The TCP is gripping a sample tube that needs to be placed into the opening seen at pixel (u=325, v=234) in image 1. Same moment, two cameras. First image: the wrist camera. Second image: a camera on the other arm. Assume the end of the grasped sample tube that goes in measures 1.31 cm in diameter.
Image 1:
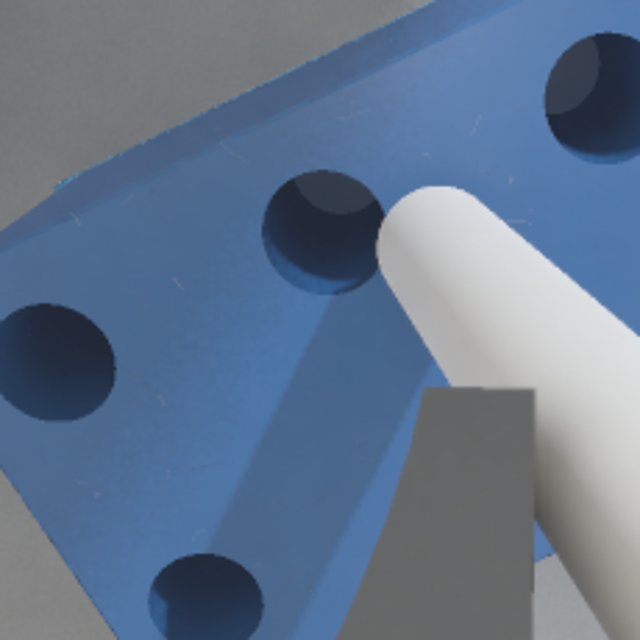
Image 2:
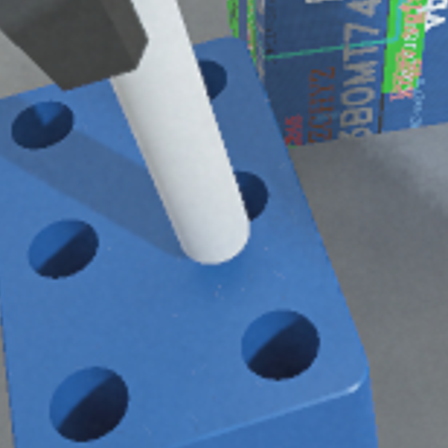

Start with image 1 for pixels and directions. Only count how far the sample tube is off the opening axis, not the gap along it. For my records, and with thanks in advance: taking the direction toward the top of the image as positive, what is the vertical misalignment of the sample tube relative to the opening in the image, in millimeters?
-1 mm

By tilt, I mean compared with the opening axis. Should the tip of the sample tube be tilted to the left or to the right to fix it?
The tip should be tilted to the right.

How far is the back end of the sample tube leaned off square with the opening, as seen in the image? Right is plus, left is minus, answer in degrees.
8°

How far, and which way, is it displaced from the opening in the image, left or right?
12 mm right

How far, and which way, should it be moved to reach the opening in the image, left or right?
12 mm left
